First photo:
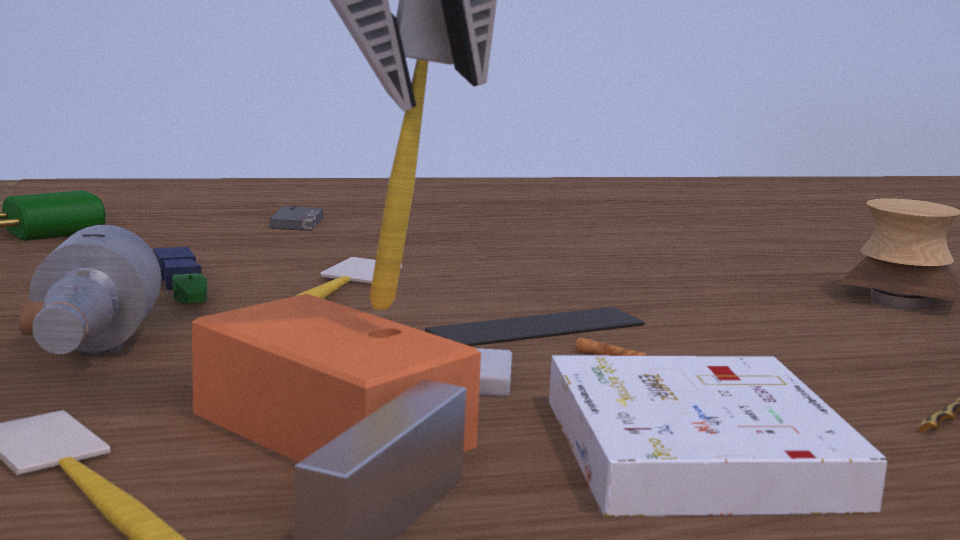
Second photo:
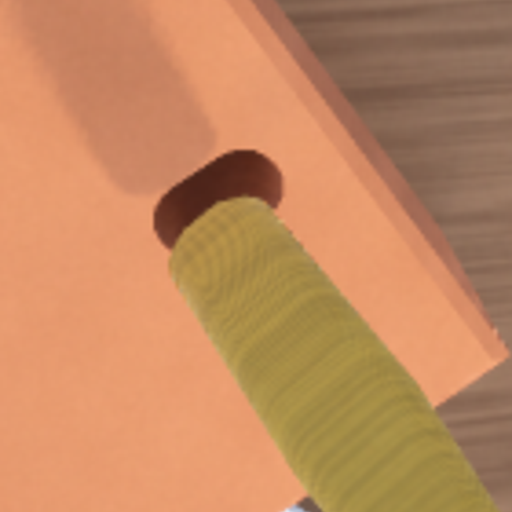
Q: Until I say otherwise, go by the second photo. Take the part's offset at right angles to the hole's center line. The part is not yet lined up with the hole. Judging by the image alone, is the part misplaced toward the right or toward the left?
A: Toward the left

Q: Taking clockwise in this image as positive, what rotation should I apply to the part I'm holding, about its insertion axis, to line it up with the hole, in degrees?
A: +3°

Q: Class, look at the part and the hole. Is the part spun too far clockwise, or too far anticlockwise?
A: anticlockwise

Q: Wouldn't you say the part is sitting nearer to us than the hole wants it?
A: Yes

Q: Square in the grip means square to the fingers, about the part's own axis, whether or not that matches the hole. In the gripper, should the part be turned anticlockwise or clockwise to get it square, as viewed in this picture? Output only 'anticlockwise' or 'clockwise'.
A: clockwise

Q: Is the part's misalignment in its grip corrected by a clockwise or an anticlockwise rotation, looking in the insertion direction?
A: Clockwise

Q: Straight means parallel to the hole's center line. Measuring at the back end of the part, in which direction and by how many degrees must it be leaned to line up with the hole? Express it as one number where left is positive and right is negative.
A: +9°

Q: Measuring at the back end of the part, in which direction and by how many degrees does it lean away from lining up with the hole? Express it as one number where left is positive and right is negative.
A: -9°
